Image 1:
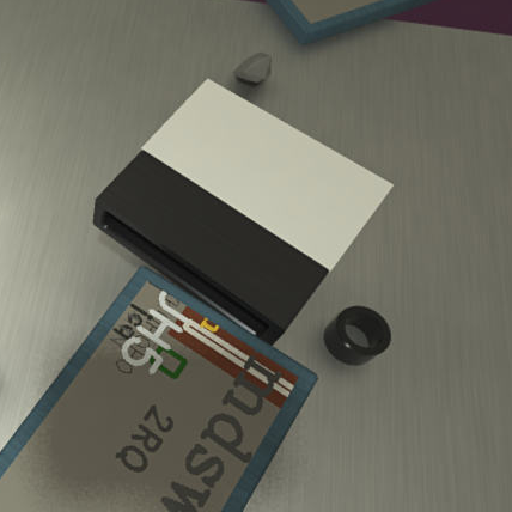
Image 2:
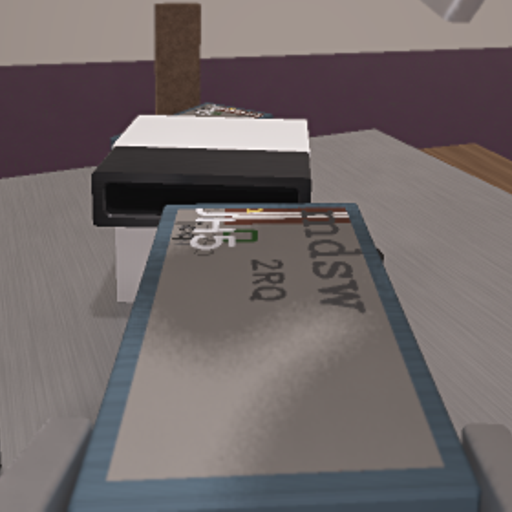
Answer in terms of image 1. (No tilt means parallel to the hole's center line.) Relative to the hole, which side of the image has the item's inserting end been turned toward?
Left
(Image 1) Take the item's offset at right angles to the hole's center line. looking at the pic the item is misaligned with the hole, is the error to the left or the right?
to the right
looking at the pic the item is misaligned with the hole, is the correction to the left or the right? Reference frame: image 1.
to the left
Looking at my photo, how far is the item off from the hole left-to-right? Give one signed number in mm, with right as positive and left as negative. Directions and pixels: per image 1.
+21.9 mm
